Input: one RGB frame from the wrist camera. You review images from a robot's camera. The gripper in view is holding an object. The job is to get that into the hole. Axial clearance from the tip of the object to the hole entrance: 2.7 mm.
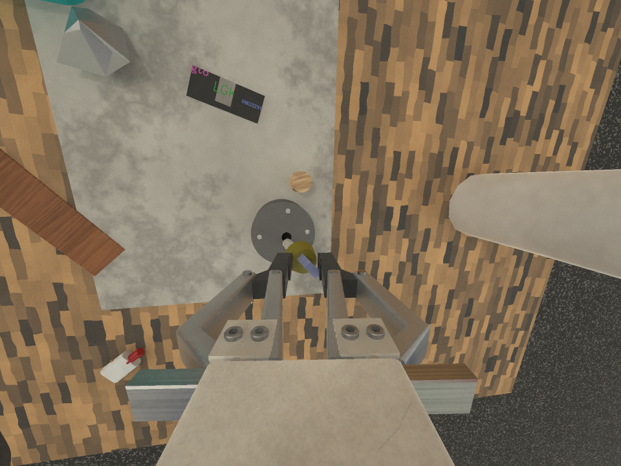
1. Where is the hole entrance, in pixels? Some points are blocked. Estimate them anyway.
[286, 237]
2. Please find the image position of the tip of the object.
[287, 243]
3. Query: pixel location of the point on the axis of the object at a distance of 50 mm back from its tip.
[303, 259]
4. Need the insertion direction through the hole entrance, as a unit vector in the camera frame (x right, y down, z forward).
[-0.17, -0.24, 0.95]
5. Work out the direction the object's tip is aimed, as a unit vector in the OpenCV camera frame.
[-0.33, -0.22, 0.92]
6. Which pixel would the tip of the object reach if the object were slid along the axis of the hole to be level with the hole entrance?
[287, 242]
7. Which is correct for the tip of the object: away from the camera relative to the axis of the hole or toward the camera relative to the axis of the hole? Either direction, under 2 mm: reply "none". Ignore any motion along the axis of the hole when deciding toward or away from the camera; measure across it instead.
away
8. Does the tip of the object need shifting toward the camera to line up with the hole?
yes
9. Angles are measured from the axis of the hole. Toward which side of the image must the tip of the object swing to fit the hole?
Right
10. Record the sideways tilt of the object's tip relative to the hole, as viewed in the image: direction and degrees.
Left, 9°
